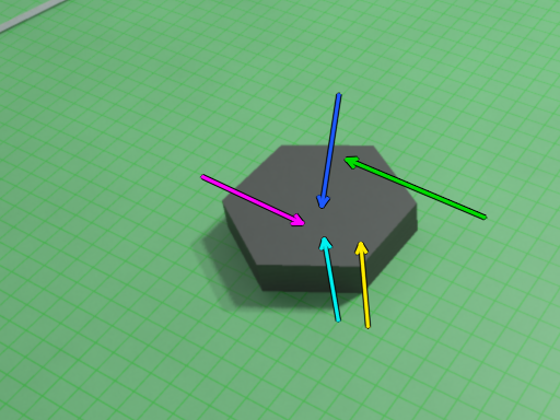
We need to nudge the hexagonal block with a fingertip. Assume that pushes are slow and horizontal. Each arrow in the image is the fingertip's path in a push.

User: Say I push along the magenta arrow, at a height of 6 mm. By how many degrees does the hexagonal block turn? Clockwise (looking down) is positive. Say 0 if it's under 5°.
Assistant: -19
